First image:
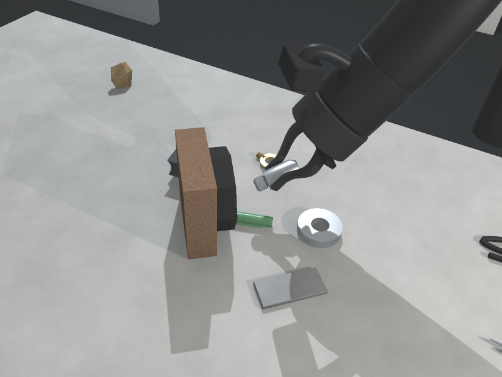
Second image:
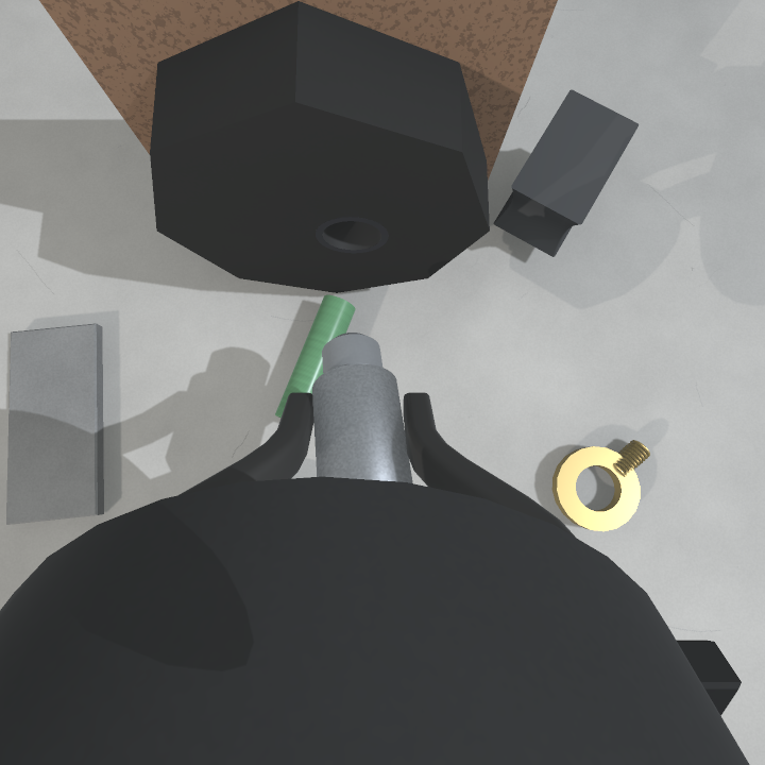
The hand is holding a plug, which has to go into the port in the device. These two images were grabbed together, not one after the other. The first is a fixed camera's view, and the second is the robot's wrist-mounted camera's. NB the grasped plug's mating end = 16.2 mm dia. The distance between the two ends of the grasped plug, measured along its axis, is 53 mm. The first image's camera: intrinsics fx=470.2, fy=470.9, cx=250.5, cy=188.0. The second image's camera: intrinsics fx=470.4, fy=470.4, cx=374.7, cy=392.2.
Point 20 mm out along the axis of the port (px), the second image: (351,304)
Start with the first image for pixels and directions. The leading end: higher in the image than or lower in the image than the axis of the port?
Lower
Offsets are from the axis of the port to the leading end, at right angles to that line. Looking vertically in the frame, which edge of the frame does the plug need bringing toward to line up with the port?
The top edge
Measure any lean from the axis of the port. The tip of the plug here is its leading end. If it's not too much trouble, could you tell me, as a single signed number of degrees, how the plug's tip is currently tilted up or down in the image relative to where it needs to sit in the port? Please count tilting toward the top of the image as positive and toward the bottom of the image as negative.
-19°
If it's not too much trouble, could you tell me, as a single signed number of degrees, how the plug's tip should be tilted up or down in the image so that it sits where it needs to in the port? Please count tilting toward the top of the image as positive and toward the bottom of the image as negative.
+19°
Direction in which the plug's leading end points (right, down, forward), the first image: [-0.91, 0.42, 0.00]
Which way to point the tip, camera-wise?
Toward the camera.
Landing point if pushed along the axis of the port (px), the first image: (229,188)
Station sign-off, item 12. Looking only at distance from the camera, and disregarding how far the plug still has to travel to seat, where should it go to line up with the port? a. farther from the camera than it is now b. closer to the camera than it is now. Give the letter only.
b
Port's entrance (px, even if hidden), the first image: (229,184)
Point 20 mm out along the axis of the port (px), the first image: (246,183)
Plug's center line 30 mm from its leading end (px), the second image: (360,442)
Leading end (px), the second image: (350,344)
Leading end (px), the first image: (255,185)
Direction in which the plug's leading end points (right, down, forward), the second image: [-0.11, -0.86, 0.50]
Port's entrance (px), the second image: (352,236)
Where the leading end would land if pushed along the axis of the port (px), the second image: (351,245)
